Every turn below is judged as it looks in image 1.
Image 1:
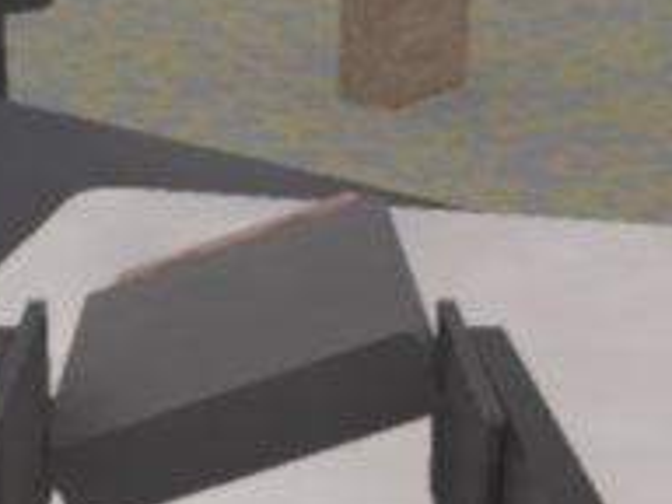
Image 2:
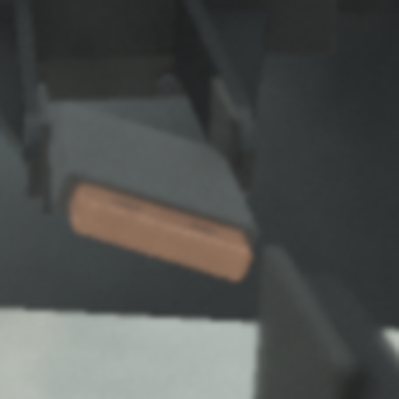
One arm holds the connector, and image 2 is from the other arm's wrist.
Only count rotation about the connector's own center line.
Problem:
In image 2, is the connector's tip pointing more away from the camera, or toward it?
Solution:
toward
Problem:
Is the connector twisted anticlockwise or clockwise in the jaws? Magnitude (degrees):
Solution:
anticlockwise, 20°
